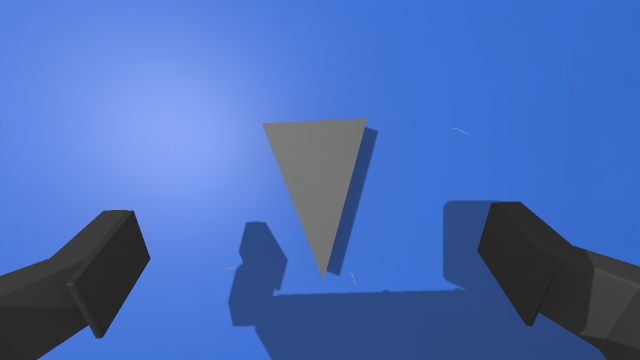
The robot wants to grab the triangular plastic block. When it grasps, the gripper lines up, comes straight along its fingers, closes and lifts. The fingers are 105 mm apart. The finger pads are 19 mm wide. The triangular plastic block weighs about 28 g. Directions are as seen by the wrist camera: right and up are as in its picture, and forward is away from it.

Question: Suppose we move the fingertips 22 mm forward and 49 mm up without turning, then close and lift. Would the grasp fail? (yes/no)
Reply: yes

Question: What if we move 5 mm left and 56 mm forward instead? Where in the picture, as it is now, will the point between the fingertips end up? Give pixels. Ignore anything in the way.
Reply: [306, 212]

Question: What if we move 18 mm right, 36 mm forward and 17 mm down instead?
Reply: [359, 258]

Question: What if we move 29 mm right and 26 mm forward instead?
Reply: [390, 220]
